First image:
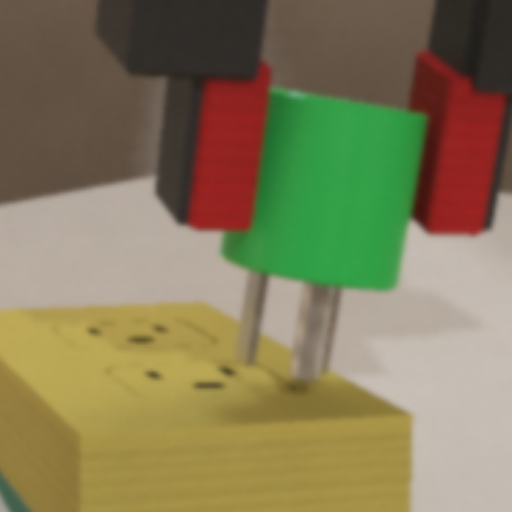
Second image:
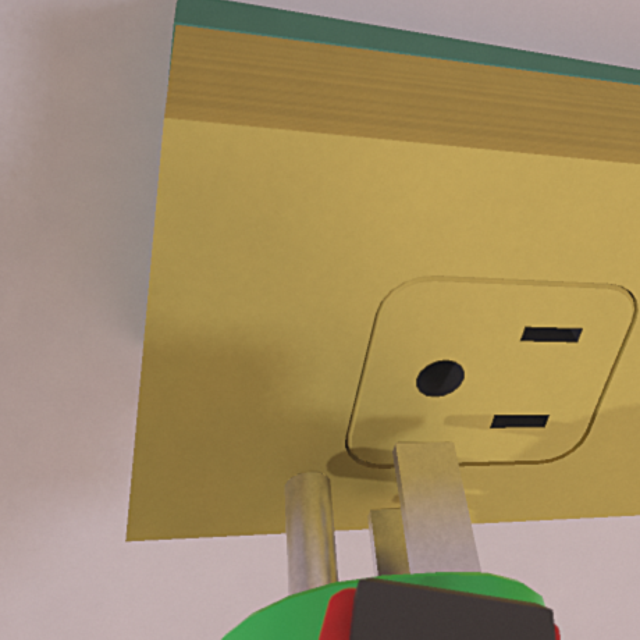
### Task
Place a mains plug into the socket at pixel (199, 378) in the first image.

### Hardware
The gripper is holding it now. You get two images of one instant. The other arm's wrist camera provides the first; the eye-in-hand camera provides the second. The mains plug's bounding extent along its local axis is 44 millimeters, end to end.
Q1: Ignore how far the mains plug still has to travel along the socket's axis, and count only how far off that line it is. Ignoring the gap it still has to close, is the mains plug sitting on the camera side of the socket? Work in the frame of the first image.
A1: Yes

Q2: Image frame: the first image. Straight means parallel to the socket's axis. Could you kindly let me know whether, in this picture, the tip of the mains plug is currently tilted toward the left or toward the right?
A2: The tip is tilted toward the left.

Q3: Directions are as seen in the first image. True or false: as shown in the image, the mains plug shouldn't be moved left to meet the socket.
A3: False

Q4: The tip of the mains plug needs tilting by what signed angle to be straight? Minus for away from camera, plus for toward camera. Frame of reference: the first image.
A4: -2.2°

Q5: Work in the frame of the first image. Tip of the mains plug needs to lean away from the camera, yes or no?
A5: Yes

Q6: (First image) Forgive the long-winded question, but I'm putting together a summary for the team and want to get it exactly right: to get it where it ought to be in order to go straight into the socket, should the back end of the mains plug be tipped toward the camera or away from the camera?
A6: Toward
